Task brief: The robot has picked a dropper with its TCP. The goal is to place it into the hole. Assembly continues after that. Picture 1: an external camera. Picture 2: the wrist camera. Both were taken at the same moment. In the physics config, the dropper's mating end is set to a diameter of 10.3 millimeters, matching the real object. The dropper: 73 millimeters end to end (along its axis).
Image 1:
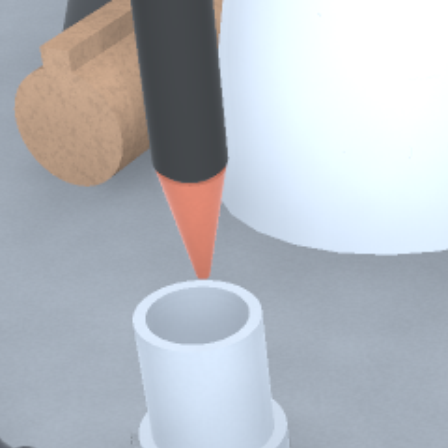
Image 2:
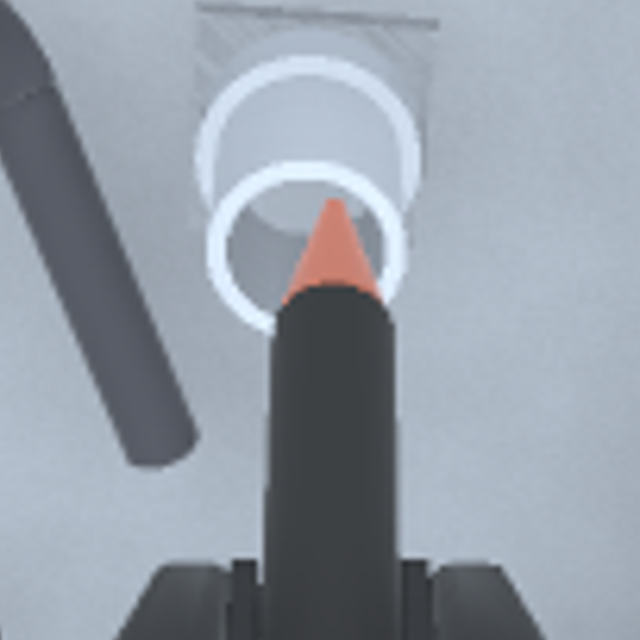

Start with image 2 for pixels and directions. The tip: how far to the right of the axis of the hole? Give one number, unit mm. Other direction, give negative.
3
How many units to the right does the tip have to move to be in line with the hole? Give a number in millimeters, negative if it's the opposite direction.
-3
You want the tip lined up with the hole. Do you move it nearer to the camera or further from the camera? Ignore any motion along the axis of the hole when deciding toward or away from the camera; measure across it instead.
Further
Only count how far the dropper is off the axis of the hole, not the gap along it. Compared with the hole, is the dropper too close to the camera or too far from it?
Too close
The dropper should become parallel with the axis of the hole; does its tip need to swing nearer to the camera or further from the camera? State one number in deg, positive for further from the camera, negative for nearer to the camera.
7
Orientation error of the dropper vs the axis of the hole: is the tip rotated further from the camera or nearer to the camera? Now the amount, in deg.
7° nearer
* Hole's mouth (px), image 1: (197, 315)
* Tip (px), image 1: (203, 275)
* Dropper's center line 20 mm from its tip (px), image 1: (190, 165)
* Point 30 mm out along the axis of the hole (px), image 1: (172, 134)
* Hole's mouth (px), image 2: (306, 252)
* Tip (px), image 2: (334, 207)
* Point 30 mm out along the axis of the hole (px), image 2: (303, 404)
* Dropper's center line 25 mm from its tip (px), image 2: (333, 359)
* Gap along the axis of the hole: 3 mm
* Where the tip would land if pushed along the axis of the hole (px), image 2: (334, 194)
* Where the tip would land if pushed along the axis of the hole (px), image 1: (205, 290)
